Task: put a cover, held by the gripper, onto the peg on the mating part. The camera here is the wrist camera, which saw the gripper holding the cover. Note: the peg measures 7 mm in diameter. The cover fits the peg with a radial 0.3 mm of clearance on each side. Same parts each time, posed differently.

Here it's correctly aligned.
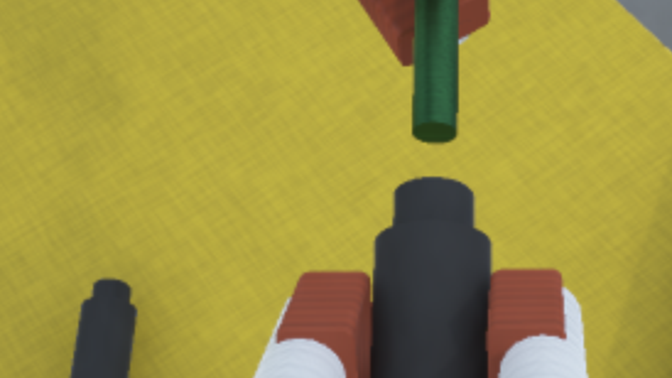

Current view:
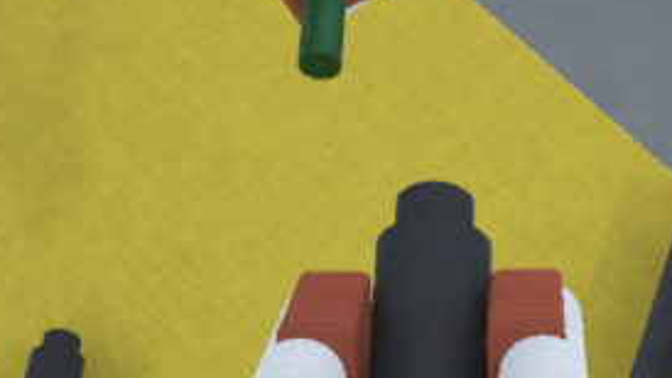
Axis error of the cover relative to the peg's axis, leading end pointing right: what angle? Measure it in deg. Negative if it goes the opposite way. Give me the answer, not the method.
0
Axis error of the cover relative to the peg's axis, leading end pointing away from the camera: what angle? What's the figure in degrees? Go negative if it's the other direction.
1
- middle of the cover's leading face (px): [435, 202]
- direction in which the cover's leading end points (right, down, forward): [-0.02, -0.88, 0.48]
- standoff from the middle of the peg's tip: 26 mm

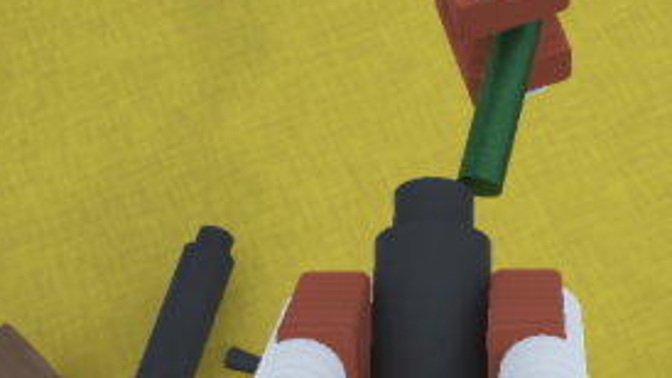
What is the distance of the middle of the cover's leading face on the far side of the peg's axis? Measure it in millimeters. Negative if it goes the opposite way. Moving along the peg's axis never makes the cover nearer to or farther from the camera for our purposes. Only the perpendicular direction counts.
2
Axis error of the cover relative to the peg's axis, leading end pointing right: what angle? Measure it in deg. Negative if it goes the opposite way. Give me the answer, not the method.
-12
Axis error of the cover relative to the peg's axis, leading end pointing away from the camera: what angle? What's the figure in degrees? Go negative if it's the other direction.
3
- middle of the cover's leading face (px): [433, 193]
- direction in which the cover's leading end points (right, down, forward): [-0.02, -0.94, 0.34]
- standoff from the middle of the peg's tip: 2 mm

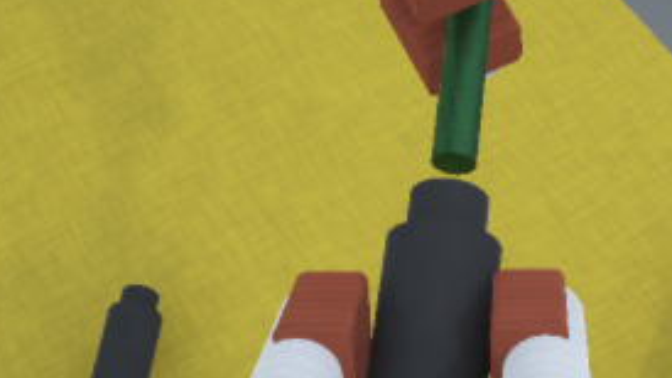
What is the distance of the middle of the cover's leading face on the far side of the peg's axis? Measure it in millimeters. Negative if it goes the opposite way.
0
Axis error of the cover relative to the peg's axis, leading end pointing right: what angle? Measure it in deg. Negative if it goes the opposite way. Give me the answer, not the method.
1
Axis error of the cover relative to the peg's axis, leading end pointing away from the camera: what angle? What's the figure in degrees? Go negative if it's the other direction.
0
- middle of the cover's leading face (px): [450, 195]
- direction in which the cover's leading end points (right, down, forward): [0.08, -0.92, 0.38]
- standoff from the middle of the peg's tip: 5 mm

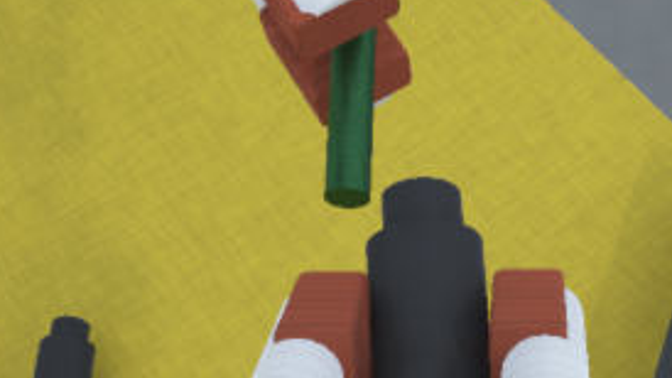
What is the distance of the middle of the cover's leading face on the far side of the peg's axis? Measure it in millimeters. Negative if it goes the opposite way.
-4
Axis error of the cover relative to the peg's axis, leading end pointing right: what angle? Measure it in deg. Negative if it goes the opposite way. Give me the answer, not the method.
-4
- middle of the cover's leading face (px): [421, 194]
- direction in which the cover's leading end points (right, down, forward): [-0.09, -0.93, 0.35]
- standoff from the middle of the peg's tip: 1 mm
